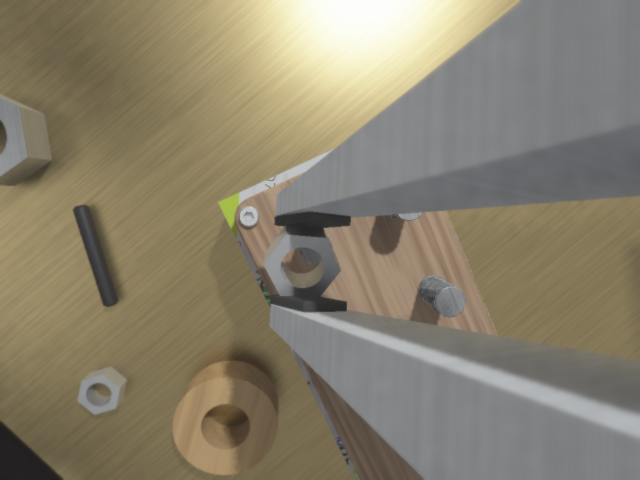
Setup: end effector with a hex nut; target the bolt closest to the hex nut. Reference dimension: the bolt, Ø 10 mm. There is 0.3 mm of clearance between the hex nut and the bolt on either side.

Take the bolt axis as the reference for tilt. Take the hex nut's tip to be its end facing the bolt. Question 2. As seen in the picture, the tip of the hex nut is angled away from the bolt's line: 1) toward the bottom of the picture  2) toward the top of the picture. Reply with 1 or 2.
2

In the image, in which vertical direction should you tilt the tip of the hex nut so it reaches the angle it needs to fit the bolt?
Down

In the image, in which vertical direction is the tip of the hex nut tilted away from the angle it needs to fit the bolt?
Up

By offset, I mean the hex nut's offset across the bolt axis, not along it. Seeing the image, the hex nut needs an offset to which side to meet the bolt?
The right

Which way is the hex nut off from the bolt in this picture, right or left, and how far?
Left, 5 mm
